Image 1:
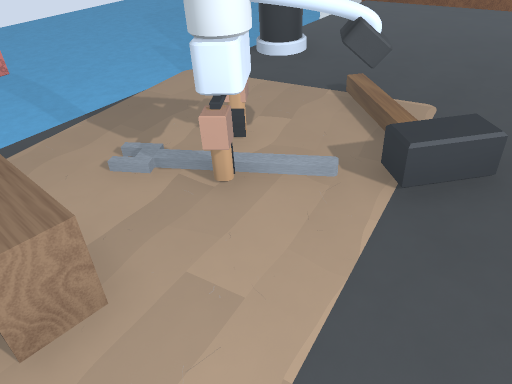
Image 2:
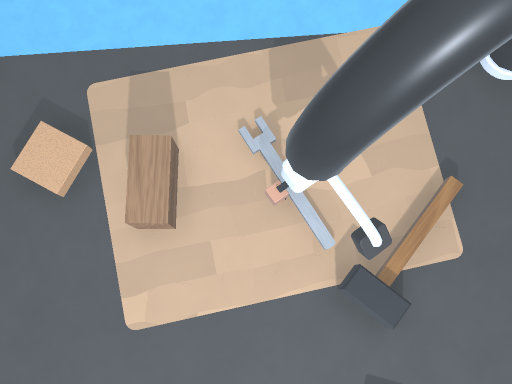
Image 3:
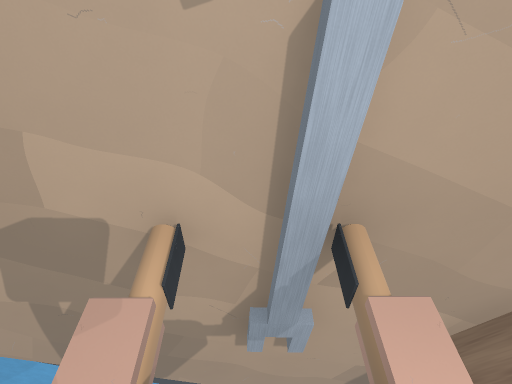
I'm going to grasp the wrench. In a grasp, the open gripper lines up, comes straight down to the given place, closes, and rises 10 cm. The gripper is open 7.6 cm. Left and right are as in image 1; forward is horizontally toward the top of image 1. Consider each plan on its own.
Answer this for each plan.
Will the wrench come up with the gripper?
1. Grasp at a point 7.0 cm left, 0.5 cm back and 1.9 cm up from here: No
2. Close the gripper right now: Yes
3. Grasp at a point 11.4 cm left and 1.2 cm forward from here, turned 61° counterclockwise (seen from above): No
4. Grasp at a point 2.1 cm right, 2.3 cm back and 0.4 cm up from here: Yes
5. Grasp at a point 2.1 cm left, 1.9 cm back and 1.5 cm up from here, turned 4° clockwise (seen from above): No
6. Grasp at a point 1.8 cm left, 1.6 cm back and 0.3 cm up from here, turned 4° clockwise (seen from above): Yes
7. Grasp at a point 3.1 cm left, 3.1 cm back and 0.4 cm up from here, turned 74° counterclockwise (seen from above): No
